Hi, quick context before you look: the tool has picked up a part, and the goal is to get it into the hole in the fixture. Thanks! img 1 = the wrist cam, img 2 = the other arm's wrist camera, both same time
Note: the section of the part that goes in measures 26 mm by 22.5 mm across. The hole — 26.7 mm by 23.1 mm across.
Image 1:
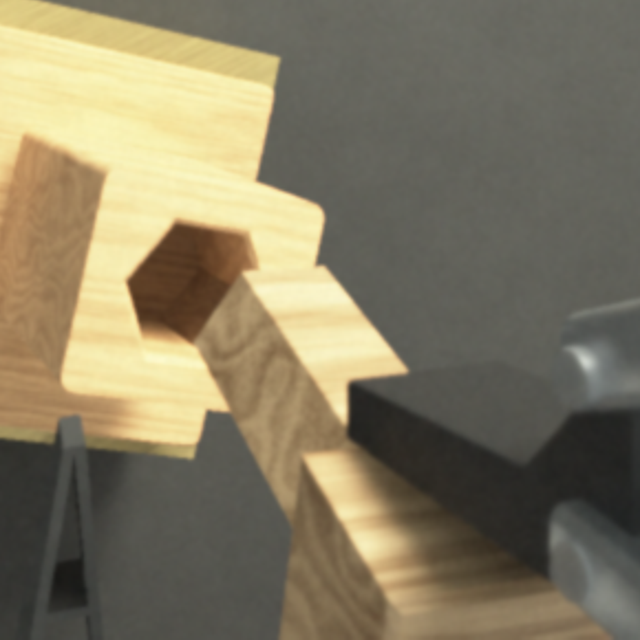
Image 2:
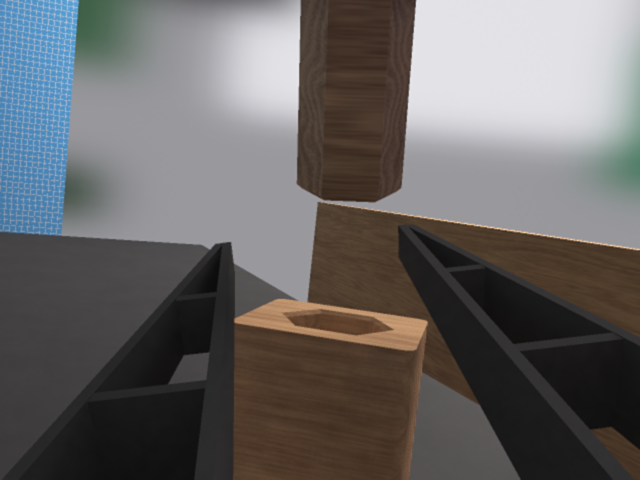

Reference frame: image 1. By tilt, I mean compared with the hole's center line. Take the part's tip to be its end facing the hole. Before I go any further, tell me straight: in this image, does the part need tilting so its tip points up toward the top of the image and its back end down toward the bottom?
No
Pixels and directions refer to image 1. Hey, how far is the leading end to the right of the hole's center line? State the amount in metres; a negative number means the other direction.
-0.0005
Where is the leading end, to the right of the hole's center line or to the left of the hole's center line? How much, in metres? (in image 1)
0.0005 m left
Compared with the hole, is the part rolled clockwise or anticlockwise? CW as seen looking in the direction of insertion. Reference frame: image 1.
anticlockwise
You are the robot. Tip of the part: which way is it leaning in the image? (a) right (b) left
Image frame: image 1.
a
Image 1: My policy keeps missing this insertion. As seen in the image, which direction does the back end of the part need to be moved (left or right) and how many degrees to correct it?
Right, 3.8 degrees
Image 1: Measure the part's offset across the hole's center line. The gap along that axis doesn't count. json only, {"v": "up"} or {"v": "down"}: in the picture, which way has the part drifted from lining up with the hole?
{"v": "up"}
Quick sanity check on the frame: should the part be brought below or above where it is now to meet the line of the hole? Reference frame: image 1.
Below
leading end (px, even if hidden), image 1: (273, 332)
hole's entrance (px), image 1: (197, 294)
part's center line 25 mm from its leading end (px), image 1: (337, 430)
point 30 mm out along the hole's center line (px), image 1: (268, 340)
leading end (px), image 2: (348, 190)
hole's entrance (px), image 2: (336, 321)
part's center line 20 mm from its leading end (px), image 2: (352, 108)
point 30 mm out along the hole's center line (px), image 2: (349, 201)
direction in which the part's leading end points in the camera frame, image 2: [-0.03, 0.94, 0.34]
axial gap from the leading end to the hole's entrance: 0.0327 m
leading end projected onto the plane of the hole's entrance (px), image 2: (334, 319)
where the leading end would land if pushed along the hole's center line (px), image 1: (195, 283)
